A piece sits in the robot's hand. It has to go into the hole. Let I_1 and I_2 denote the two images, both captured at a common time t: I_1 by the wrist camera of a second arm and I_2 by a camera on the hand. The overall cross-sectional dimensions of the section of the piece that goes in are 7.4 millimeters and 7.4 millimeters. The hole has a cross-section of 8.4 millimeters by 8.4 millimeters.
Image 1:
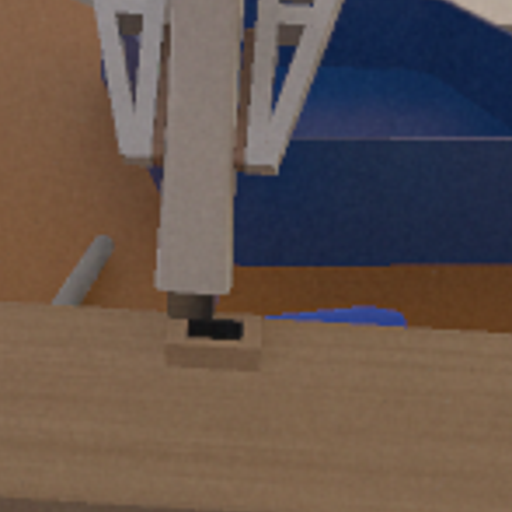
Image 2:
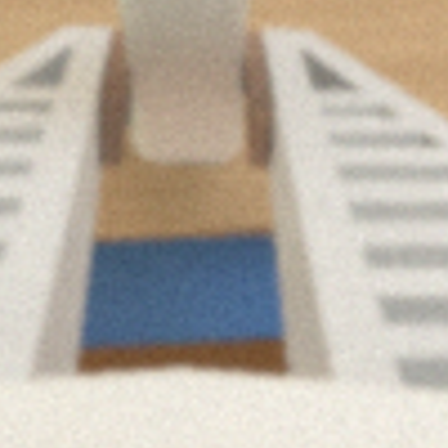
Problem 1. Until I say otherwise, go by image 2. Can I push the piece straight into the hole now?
No. Swing the piece's rear end 4° down in the image, pivoting on its tip. Turn it 3° counterclockwise, as seen from its rear end. Shift the piece 4 mm left and 6 mm up in the image. Then slide it straight in.
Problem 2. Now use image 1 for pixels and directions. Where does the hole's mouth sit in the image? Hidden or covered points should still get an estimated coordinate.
(215, 328)
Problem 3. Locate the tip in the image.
(192, 310)
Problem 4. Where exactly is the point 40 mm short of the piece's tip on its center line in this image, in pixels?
(204, 68)
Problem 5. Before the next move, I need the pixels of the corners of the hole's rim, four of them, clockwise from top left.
(190, 317), (242, 320), (241, 340), (187, 337)
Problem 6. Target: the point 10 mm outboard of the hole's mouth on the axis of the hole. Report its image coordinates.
(218, 268)
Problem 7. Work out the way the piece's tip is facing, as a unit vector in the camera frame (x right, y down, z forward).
[-0.06, 0.93, 0.37]
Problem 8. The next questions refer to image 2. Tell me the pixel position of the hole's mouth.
(151, 85)
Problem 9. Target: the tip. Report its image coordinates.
(188, 133)
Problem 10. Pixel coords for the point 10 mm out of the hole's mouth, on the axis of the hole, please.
(149, 67)
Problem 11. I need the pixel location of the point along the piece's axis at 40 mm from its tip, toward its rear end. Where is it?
(185, 22)
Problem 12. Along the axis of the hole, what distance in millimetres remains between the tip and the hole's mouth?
1 mm
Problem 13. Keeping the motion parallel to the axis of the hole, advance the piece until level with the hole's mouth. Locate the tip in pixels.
(188, 134)
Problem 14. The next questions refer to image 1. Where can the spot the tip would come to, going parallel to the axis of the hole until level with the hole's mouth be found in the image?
(192, 314)
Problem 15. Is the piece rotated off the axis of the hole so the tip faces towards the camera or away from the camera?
Away
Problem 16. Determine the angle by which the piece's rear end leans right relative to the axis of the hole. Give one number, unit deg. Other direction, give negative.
0
